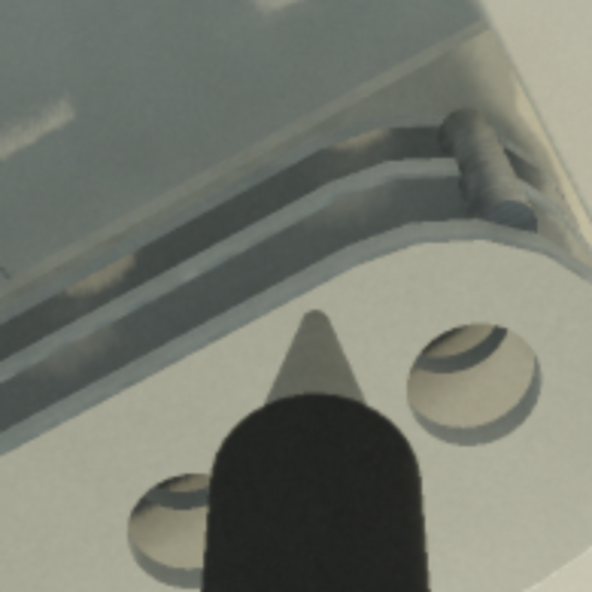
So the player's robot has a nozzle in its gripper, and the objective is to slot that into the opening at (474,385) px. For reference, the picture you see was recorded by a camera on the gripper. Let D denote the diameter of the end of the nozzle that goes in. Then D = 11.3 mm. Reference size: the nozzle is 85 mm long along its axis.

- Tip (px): x=315, y=322
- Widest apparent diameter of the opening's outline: 137 px
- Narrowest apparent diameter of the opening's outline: 120 px
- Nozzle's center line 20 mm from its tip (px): x=315, y=440
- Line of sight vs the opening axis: 28.5 degrees
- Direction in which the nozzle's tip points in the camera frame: [0.00, -0.52, 0.86]
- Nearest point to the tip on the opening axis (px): x=487, y=422
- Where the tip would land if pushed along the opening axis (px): x=306, y=287
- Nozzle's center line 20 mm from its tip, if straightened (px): x=344, y=438
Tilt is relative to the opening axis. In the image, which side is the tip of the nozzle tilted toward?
Right
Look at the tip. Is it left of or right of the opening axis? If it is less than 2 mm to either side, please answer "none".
Left
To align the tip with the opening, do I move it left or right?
Right
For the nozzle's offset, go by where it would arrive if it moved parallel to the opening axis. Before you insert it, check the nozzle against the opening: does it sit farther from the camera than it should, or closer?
Closer
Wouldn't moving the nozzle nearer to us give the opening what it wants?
No
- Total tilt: 6.0 degrees
